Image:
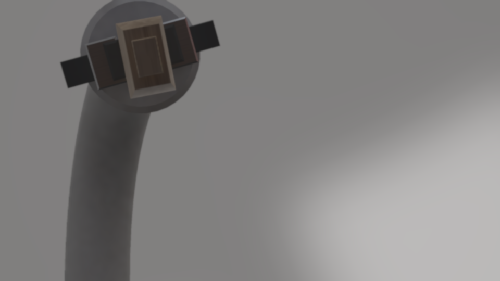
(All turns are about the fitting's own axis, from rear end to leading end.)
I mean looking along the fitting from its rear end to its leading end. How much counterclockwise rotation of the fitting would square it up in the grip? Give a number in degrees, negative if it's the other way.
-4.8
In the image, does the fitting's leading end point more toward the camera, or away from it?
toward
